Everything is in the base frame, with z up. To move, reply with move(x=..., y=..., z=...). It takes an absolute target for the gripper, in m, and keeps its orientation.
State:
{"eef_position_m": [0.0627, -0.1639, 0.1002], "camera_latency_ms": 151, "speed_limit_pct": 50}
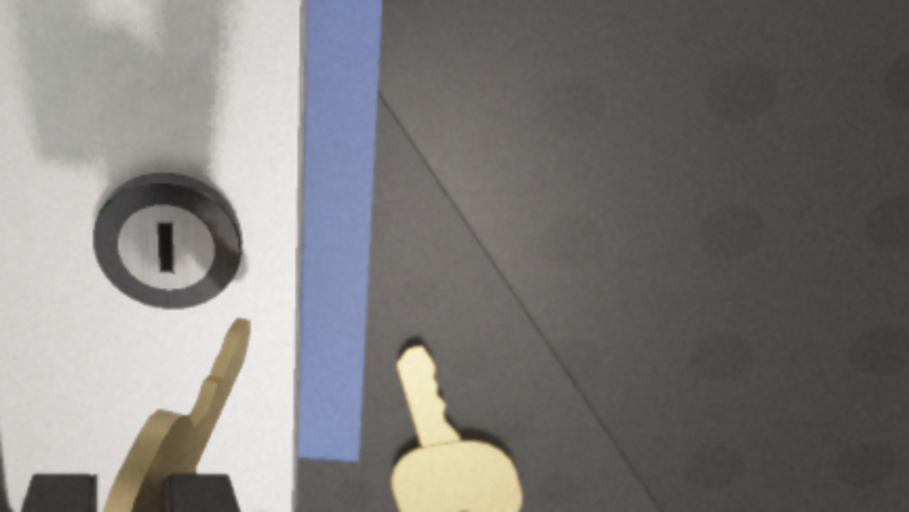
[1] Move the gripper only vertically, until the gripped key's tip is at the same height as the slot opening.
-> move(x=0.0627, y=-0.1639, z=0.0944)
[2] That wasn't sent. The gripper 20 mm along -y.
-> move(x=0.0627, y=-0.1839, z=0.1002)
